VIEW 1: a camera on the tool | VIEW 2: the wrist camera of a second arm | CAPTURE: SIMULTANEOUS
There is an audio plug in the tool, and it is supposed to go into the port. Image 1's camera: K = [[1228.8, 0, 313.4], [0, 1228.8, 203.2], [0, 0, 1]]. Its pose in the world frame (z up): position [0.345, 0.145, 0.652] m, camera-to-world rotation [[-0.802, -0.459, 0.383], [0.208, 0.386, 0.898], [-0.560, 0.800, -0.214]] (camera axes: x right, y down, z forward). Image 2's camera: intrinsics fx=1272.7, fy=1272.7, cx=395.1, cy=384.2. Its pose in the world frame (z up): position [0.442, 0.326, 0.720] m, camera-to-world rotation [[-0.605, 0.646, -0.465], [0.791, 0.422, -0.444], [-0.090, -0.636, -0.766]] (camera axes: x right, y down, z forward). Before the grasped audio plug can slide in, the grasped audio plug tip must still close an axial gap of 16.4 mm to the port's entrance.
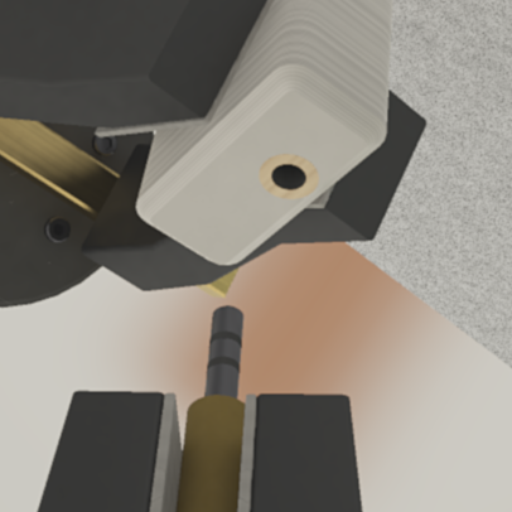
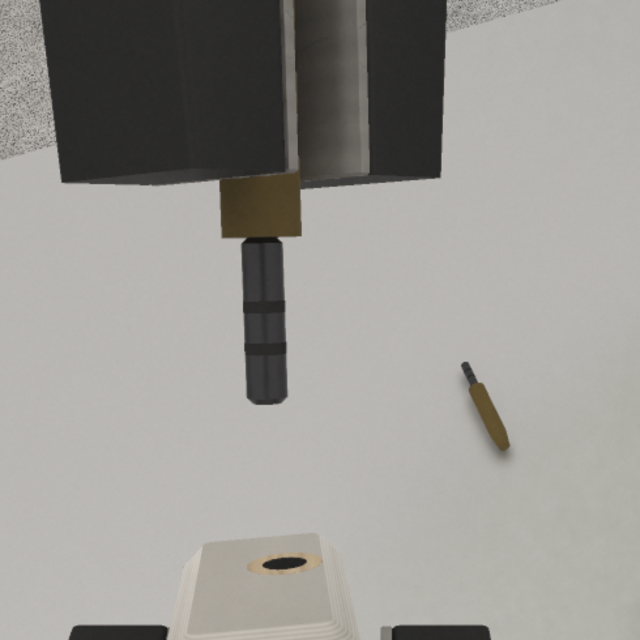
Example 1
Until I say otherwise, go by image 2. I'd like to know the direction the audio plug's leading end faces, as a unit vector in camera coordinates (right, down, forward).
[0.02, 0.99, 0.10]
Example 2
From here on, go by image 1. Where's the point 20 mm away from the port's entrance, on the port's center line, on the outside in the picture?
[271, 303]
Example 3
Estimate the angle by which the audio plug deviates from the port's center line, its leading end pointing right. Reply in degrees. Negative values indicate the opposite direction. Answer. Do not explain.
-3
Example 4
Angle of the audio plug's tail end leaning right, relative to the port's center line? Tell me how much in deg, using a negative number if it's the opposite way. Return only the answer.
+3
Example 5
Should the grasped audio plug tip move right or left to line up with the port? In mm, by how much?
right, 4.4 mm
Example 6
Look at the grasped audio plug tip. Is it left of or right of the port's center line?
left
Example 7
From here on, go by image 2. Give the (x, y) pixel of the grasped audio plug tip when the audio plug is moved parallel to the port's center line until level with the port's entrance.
[282, 589]
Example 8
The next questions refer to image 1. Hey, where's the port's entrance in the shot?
[288, 176]
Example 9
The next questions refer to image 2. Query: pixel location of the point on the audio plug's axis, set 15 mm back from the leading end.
[261, 225]
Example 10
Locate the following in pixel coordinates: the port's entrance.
[284, 563]
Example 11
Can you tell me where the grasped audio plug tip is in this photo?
[267, 403]
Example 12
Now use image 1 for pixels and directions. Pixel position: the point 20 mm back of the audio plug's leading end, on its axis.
[215, 464]
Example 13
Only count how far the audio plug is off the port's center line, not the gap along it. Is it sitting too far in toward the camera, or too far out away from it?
Too far out away from it
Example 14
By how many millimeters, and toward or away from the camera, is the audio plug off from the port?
6.6 mm away from the camera.
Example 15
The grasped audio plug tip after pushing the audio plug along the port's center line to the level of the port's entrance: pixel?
[245, 211]
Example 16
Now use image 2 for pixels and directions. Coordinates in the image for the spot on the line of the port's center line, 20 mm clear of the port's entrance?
[267, 350]
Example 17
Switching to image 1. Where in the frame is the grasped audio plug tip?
[228, 312]
